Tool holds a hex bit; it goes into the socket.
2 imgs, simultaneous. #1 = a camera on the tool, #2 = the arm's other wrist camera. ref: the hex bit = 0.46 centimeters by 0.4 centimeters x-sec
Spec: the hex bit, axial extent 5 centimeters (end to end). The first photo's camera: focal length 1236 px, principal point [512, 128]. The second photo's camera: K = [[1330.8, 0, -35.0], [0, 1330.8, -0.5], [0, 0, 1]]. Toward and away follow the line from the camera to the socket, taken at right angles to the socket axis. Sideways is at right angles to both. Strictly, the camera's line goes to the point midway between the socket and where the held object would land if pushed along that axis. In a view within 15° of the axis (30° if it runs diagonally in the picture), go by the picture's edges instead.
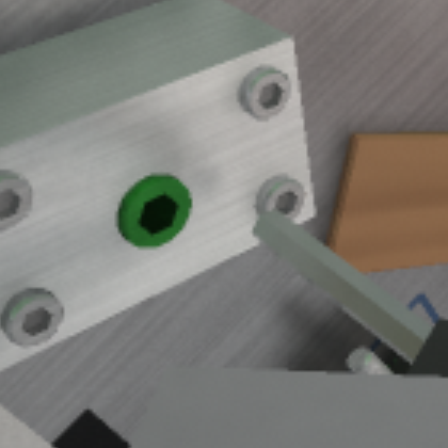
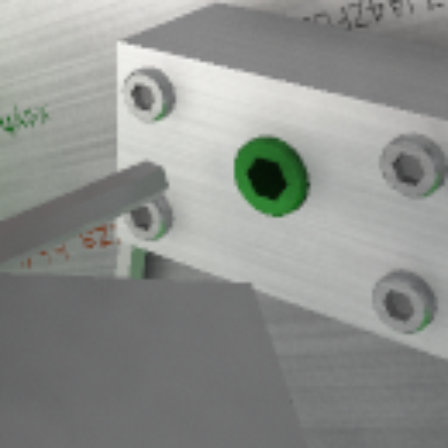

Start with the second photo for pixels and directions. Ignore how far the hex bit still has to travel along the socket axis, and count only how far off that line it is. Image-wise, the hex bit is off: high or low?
High
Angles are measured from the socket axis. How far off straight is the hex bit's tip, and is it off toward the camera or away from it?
2°, away from the camera
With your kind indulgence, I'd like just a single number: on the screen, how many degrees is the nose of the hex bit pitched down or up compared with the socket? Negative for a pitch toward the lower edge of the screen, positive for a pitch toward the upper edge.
-2°
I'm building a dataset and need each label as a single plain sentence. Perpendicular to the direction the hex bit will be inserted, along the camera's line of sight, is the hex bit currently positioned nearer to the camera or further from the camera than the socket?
It is positioned further from the camera.
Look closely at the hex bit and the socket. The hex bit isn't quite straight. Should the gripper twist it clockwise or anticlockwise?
anticlockwise
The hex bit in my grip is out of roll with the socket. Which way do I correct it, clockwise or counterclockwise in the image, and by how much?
Counterclockwise, by 8°.
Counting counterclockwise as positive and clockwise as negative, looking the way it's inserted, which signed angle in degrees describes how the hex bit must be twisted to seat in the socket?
8°
